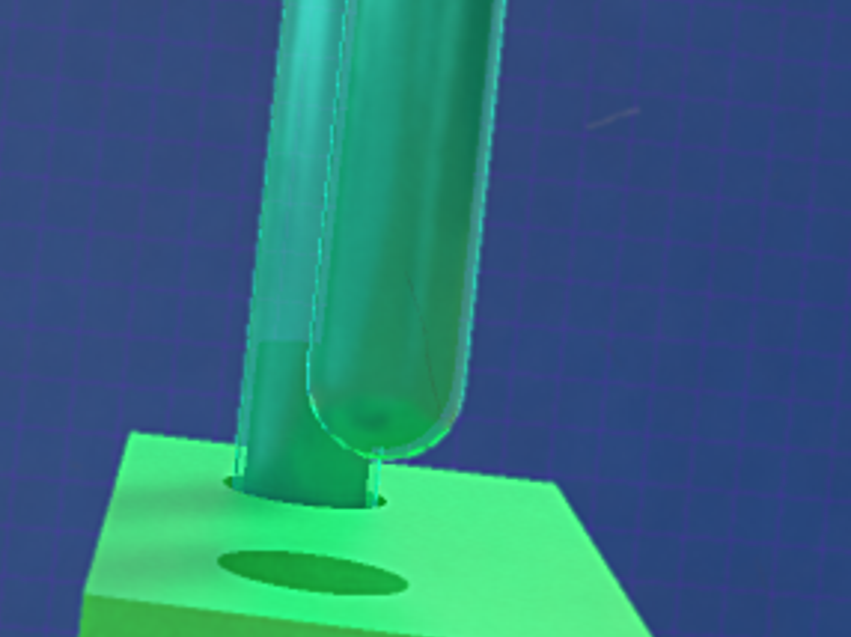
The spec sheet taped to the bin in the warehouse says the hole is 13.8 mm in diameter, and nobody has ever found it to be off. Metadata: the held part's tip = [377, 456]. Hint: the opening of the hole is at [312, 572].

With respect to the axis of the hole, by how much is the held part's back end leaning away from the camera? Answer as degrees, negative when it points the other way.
0

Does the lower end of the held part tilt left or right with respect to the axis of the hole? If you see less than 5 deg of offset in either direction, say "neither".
neither

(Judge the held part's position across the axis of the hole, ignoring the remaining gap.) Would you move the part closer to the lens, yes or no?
Yes

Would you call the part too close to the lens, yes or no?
No

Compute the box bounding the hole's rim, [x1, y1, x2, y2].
[217, 550, 409, 595]

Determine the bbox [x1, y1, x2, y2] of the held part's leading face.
[361, 453, 392, 459]

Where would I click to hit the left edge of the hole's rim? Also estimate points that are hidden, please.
[216, 559]

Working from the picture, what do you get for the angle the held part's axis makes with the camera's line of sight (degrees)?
81 deg

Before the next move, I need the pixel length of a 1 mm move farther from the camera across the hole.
2.8

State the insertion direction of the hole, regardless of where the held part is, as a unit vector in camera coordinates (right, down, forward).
[-0.11, 0.99, -0.03]

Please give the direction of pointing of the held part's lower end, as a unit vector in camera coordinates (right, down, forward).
[-0.11, 0.99, -0.03]

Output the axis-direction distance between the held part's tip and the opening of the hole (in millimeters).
6.5 mm

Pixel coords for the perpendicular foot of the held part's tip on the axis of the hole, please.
[322, 480]

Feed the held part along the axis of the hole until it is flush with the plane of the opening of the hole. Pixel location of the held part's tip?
[368, 542]

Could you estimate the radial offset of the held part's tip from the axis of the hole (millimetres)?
14.8 mm
